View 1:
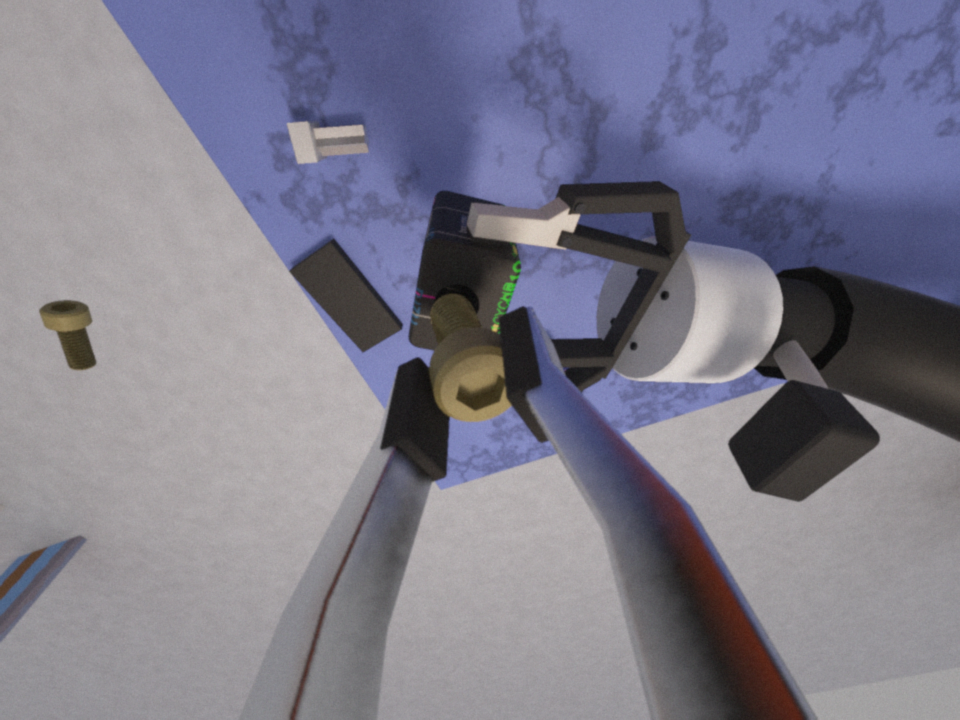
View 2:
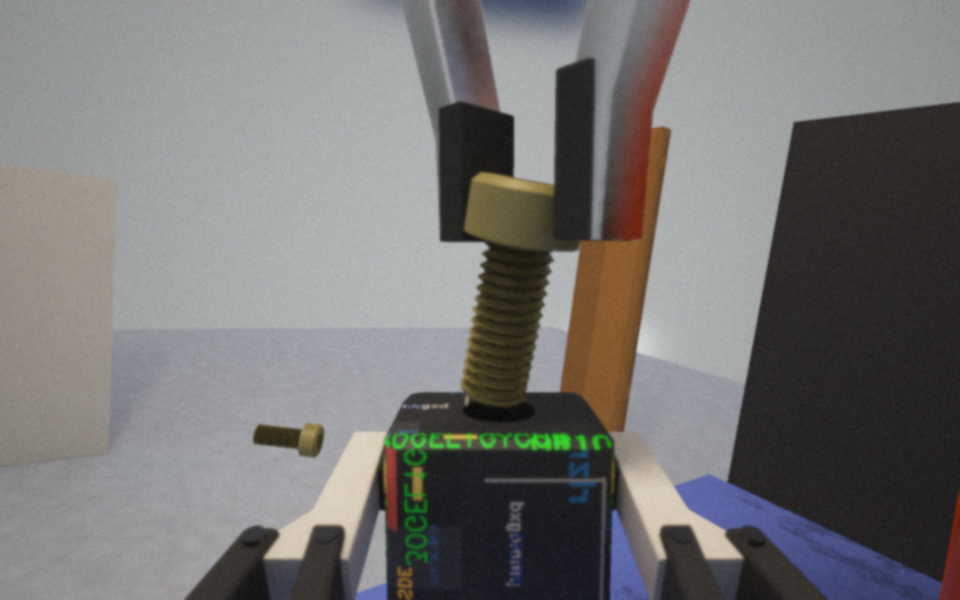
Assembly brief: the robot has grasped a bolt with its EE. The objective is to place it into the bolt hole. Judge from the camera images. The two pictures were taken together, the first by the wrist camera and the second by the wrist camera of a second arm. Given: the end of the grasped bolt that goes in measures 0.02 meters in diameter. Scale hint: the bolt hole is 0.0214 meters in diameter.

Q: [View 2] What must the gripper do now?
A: Swing the bolt's rear end 10° to the left and 10° further from the camera, pivoting on its tip. Shift the bolt 0.002 m to the right and 0.002 m nearer to the camera. Then push it straight in.
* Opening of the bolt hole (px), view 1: [456, 305]
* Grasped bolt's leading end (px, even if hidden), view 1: [451, 313]
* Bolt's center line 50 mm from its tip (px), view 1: [474, 372]
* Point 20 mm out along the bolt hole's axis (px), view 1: [455, 329]
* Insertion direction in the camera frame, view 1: [0.00, -0.63, 0.77]
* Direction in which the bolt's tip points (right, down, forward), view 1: [-0.20, -0.52, 0.83]
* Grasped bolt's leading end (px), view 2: [492, 391]
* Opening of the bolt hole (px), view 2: [499, 409]
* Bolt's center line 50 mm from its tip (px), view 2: [524, 222]
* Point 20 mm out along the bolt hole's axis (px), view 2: [499, 341]
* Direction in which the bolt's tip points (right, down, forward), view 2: [-0.16, 0.95, 0.27]
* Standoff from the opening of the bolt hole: 0.005 m
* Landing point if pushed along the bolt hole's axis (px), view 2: [492, 407]
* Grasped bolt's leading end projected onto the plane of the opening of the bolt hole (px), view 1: [451, 307]
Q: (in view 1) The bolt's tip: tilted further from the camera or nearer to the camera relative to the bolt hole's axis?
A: Further
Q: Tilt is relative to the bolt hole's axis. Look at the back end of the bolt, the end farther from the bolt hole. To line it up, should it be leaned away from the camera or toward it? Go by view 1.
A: Away
